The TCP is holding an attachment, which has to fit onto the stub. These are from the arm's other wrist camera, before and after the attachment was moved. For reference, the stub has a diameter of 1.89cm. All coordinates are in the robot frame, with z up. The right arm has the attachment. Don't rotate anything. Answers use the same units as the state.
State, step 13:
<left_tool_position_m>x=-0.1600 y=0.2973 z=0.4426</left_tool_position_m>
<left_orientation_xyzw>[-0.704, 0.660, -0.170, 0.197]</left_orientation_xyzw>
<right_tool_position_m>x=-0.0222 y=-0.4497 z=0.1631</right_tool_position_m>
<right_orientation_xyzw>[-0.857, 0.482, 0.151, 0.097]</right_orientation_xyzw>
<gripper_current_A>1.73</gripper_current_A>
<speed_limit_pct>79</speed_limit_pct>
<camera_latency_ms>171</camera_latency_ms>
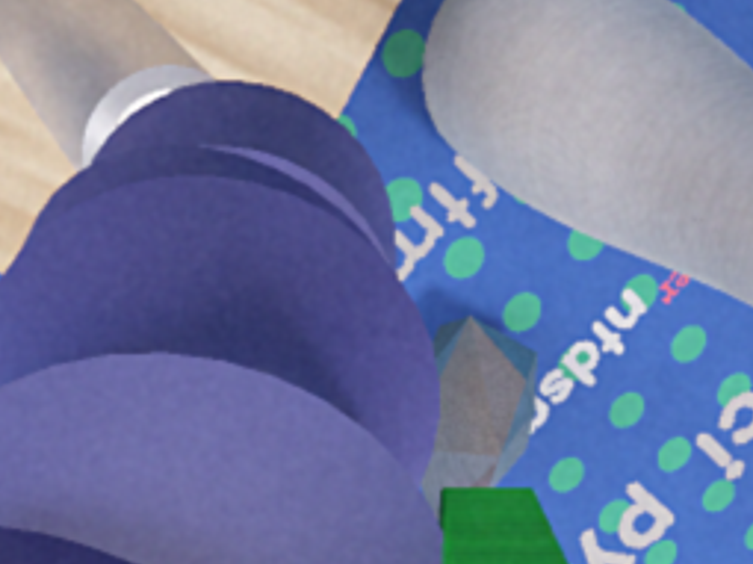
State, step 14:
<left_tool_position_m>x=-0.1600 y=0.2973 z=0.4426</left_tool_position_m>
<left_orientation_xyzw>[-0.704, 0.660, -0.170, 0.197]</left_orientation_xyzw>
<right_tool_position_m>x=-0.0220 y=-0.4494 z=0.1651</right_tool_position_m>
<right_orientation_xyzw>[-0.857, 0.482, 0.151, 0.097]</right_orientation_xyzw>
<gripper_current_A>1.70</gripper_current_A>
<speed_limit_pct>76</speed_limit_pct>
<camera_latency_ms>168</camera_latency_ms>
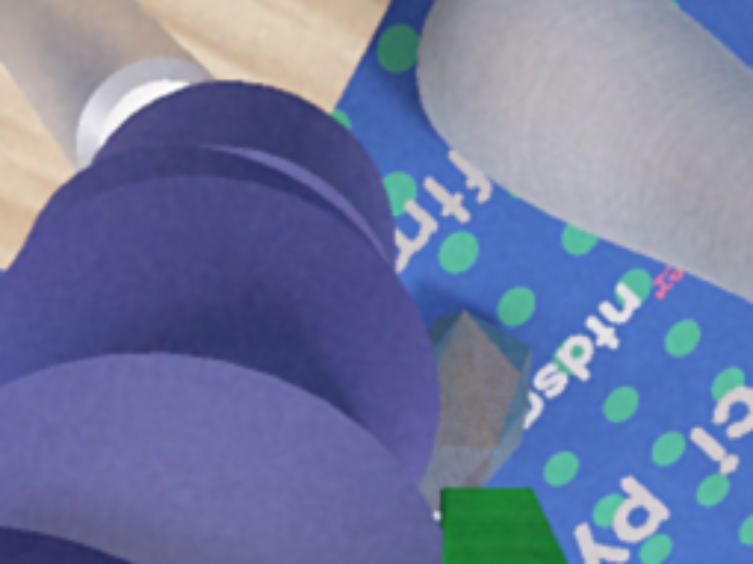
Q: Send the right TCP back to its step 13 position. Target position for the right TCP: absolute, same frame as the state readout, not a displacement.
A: x=-0.0222 y=-0.4497 z=0.1631
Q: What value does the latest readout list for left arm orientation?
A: [-0.704, 0.660, -0.170, 0.197]
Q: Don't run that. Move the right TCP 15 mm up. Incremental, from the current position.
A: x=0.0000 y=0.0000 z=0.0150
